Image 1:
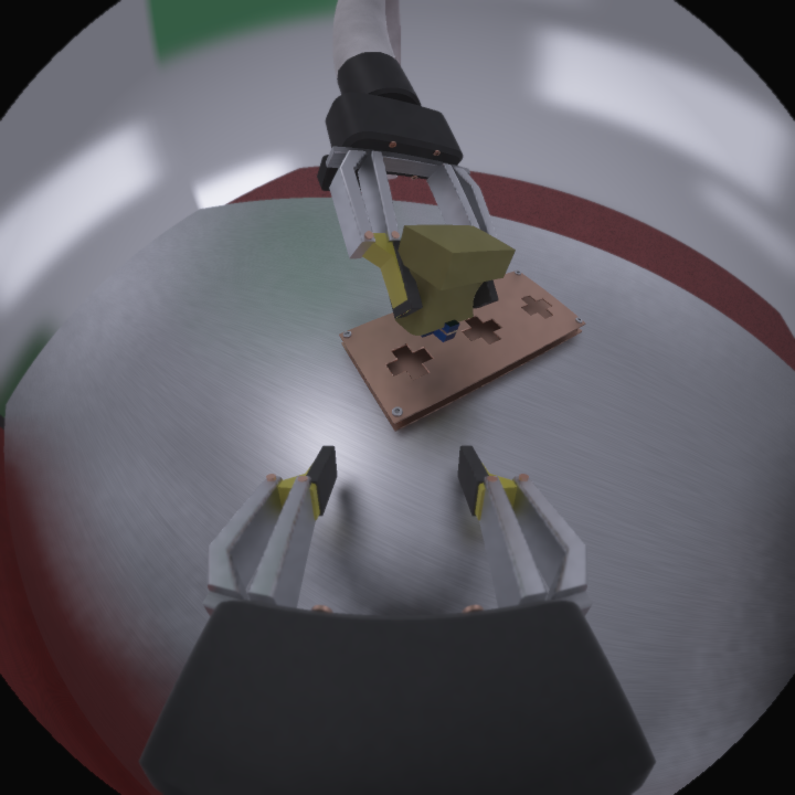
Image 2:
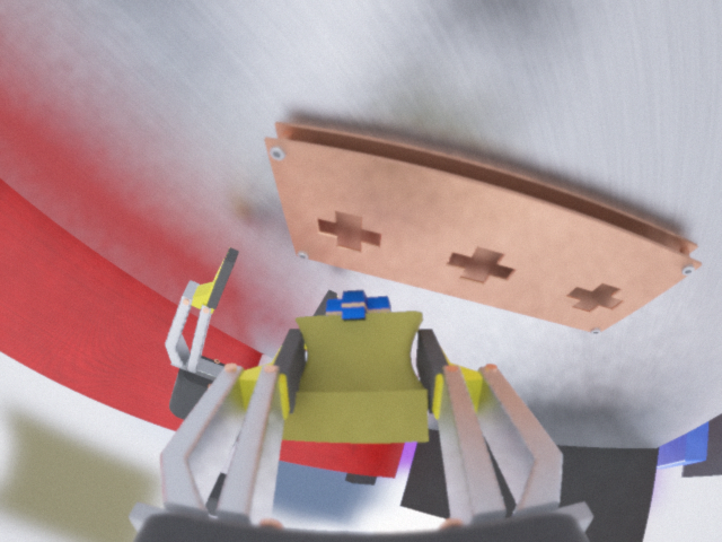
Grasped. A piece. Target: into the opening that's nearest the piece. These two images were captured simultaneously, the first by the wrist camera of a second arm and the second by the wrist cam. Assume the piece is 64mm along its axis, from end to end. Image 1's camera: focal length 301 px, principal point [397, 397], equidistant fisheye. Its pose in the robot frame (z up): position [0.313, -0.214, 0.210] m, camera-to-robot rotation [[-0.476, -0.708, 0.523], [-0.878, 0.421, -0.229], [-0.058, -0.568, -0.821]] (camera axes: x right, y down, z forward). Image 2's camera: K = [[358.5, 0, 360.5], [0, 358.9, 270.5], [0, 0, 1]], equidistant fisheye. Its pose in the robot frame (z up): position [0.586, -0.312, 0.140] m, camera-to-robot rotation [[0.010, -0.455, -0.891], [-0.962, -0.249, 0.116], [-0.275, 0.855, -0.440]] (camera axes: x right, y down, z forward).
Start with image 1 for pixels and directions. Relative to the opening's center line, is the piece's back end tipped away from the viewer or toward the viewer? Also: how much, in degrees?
away, 7 deg
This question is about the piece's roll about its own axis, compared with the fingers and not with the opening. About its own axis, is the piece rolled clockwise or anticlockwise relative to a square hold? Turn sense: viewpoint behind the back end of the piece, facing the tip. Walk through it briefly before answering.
Across its tip, its midline runs from [418, 316] to [447, 340]
Square in the fingers, that would run from [421, 315] to [444, 341]
So it's rolled about 10° anticlockwise
So: anticlockwise
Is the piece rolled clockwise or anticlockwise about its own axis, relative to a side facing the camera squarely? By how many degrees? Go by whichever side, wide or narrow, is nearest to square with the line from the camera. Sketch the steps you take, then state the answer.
Across its tip, its midline runs from [418, 316] to [447, 340]
Square to the camera, that would run from [412, 320] to [453, 335]
So it's rolled about 34° clockwise
So: clockwise, 34 deg
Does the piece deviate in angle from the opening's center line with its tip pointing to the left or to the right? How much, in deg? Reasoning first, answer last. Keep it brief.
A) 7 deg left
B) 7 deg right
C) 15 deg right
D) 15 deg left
Tip at [432, 328]
50 mm back along its center line: [457, 258]
If it were straight, that would be at [434, 259]
The difference has a component of 23.5 px to the right
At about 1.85 px/mm, that's 23.5 / 1.85 = 12.7 mm
Its back end leans asin(12.7 / 50) = 15° that way, so its tip points to the left
So: D
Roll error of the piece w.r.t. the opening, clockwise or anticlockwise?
anticlockwise
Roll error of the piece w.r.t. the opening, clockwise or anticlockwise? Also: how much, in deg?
anticlockwise, 11 deg
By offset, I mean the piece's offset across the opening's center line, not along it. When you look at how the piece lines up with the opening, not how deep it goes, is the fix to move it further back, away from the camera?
No
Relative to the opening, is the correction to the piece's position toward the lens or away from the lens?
Toward the lens
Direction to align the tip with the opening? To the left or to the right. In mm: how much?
left, 15.7 mm
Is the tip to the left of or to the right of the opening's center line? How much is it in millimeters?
right, 15.7 mm
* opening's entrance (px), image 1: [409, 360]
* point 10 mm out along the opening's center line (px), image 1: [409, 351]
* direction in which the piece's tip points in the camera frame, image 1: [-0.20, 0.63, 0.75]
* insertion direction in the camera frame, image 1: [0.06, 0.57, 0.82]
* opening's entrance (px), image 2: [348, 233]
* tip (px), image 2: [359, 300]
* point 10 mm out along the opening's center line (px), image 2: [342, 250]
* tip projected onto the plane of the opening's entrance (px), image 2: [375, 247]
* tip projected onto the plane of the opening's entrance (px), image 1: [431, 359]
